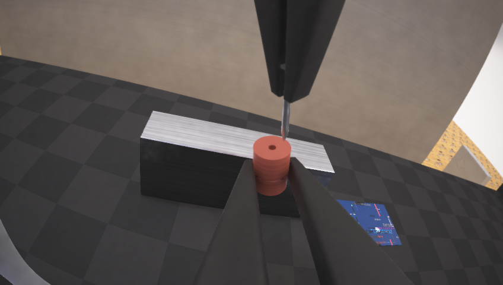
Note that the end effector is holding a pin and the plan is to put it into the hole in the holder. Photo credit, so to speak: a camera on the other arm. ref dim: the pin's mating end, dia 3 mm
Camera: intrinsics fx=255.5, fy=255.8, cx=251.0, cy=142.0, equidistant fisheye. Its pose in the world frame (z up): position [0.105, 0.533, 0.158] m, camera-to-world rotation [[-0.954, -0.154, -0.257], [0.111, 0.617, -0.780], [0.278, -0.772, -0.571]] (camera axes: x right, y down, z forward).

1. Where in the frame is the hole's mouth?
x=272, y=147

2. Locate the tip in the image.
x=284, y=141

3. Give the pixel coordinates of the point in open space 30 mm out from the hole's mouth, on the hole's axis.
x=275, y=86

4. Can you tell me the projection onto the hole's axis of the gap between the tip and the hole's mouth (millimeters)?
4.6 mm

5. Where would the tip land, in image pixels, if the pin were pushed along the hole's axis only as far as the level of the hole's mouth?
x=283, y=149

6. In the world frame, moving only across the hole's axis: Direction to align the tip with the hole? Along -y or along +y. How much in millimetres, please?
-y, 2.1 mm

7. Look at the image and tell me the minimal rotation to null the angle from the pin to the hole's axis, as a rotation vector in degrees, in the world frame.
[2, -1, -1]

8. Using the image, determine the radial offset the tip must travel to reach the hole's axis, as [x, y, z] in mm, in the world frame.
[4.4, -2.1, -1.3]

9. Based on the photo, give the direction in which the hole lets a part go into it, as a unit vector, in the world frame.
[-0.29, 0.00, -0.96]

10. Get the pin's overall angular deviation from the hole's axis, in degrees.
2°
